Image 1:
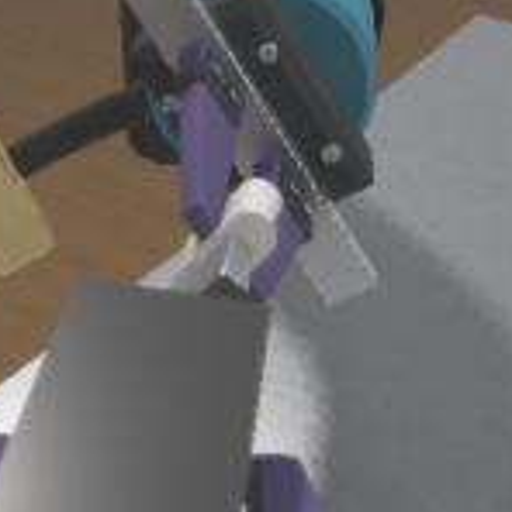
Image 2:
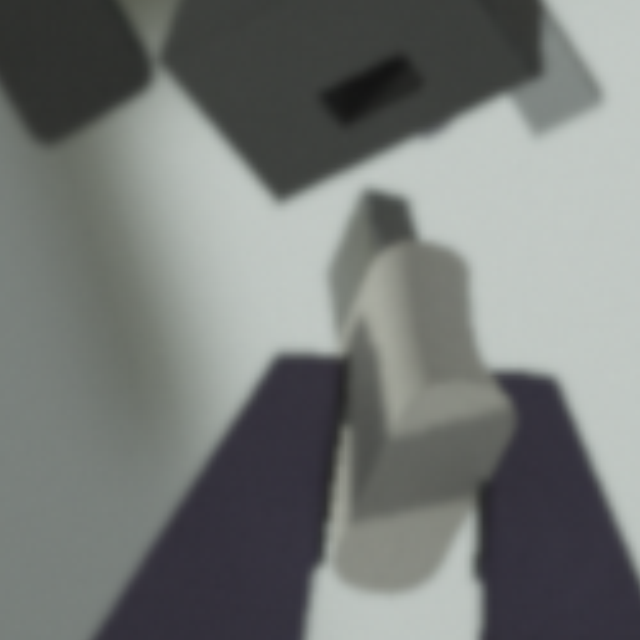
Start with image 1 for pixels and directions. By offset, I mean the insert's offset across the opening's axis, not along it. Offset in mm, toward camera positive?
-2.5 mm
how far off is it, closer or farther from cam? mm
farther, 2.5 mm
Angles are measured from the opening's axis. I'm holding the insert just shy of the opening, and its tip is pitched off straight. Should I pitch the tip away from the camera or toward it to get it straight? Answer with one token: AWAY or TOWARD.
AWAY
